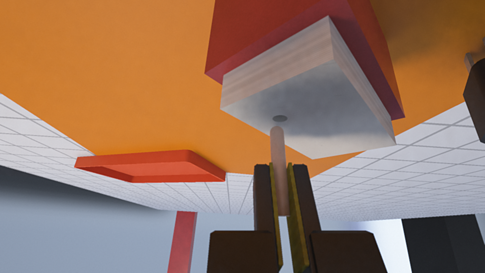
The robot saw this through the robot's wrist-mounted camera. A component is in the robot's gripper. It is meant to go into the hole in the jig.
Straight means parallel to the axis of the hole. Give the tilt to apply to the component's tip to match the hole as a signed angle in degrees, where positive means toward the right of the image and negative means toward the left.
+3°

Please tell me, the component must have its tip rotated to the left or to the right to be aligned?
To the right.

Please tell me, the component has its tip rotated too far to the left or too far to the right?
Too far to the left.

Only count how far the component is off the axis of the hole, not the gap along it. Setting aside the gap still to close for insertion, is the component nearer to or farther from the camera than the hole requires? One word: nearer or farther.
farther

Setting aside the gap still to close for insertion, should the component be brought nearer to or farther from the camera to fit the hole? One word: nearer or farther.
nearer

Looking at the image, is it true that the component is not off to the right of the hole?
Yes

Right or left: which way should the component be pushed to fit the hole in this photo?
It should be pushed to the right.
